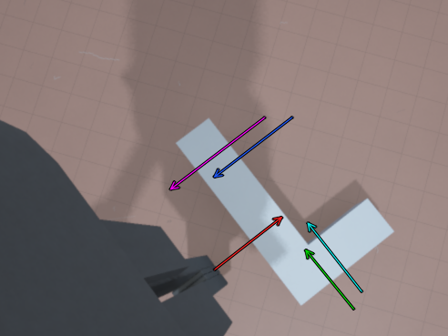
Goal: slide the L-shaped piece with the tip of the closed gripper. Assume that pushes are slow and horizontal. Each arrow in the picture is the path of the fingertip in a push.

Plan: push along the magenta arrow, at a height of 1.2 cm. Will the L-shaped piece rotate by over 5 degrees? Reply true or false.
true
